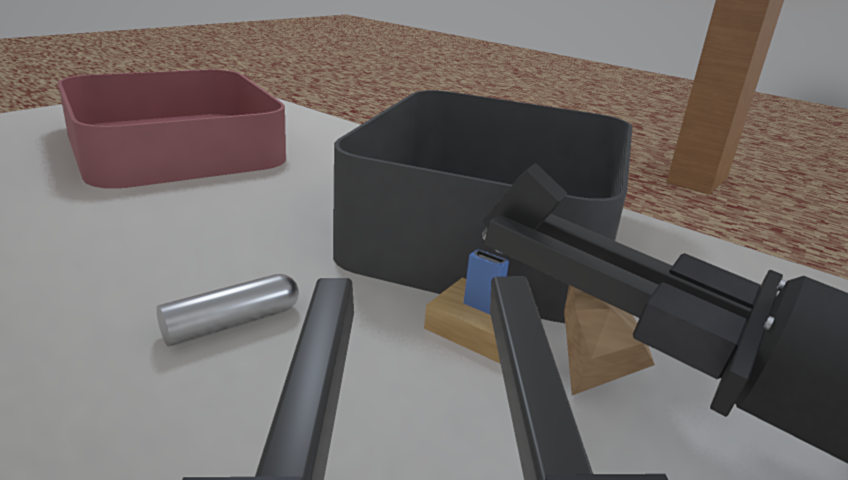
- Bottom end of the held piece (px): (492, 243)
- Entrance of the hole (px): (489, 257)
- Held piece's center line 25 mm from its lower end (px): (517, 214)
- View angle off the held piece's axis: 43°
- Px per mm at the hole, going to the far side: 1.0
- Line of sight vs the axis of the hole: 62°
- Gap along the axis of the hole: 0.008 m
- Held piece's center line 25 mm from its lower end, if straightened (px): (499, 195)
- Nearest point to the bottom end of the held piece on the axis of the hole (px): (491, 242)
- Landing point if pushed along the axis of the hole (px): (490, 258)
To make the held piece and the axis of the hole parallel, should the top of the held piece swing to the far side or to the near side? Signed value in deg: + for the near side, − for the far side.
-26
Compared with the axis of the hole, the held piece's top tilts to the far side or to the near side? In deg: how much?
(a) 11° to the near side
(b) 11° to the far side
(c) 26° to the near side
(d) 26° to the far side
c
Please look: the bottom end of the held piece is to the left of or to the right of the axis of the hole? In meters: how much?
0.001 m right
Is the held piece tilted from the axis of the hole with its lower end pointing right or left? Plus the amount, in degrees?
22° left
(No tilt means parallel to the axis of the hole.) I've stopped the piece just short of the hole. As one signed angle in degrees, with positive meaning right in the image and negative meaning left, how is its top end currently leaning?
22°
